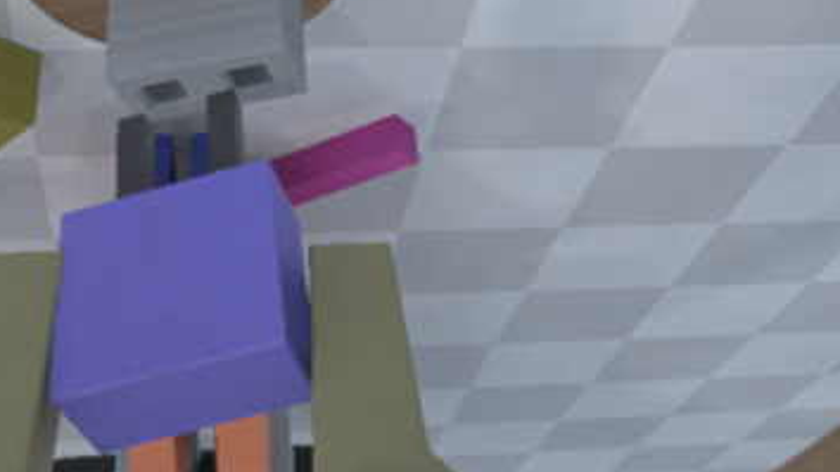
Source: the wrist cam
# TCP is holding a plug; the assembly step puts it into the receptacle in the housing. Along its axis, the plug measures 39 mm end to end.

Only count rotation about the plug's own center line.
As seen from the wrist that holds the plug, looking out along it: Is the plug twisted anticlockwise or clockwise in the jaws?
anticlockwise

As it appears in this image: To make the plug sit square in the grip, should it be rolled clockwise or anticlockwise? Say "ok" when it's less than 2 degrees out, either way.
clockwise

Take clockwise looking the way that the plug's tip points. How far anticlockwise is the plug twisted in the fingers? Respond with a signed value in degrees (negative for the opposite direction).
15
